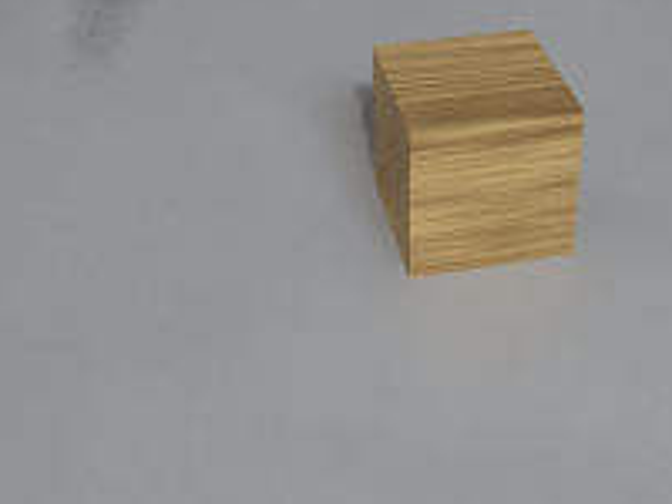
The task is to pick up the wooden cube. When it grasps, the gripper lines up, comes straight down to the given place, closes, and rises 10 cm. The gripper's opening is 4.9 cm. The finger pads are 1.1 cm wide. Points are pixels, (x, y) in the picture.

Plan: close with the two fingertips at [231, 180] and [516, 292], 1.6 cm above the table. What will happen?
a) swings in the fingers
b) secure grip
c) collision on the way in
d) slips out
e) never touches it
e
